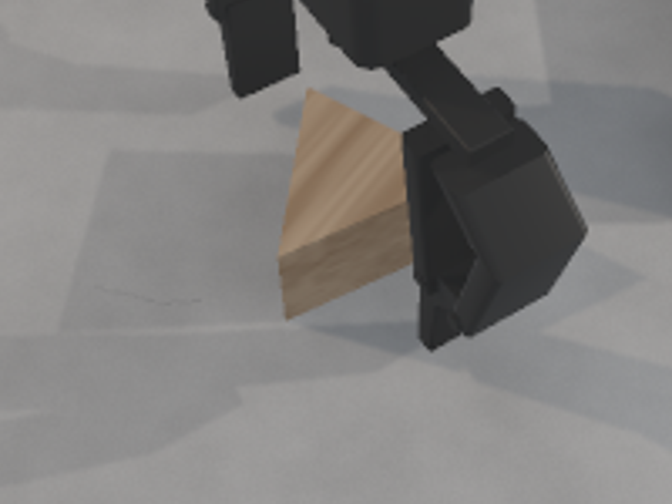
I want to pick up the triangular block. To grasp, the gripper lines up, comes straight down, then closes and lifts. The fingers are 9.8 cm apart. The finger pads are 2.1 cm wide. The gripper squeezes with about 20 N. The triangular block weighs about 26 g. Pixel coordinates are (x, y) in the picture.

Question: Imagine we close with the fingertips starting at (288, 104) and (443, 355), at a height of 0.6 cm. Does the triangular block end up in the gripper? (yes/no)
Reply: yes
